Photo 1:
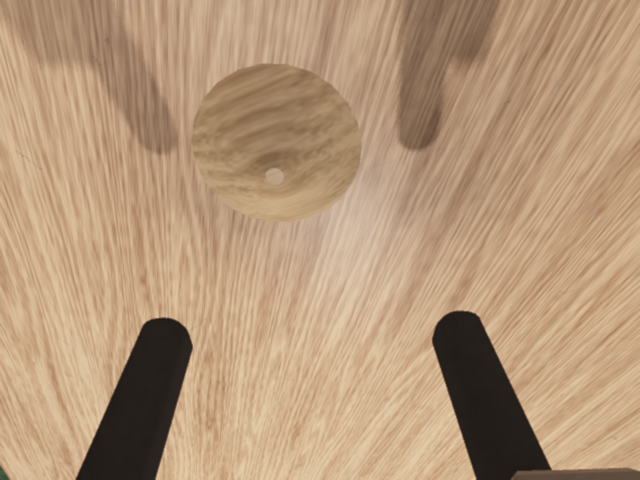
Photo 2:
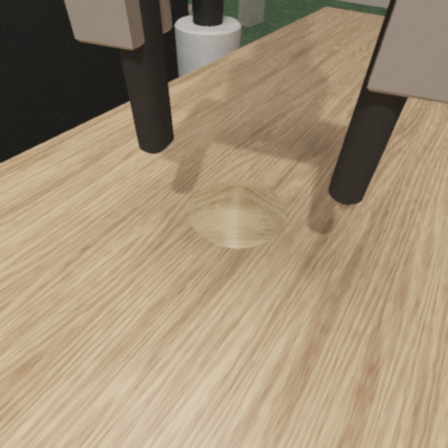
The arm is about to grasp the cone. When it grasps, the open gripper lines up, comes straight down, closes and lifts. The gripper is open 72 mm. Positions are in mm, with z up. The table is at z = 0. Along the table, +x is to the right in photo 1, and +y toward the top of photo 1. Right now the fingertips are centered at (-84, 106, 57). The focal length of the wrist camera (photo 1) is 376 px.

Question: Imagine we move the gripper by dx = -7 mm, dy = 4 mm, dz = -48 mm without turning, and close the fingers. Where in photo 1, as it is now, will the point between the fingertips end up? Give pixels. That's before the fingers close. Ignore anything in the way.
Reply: (293, 225)

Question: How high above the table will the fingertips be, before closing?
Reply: 9 mm

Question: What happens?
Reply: The fingers miss it, and close on air.

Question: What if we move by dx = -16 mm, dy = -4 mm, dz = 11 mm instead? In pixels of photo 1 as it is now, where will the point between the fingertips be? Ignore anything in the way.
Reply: (257, 371)

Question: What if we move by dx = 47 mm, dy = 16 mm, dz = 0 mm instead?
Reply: (481, 288)

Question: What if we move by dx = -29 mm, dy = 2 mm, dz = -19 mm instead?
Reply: (226, 281)

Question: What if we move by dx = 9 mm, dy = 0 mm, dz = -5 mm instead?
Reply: (341, 317)

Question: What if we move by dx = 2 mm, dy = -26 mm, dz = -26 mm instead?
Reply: (318, 320)

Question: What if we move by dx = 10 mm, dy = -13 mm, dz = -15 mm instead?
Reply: (340, 319)

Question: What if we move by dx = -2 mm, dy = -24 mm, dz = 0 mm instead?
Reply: (306, 376)

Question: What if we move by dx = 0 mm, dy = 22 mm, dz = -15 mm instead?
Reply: (311, 241)
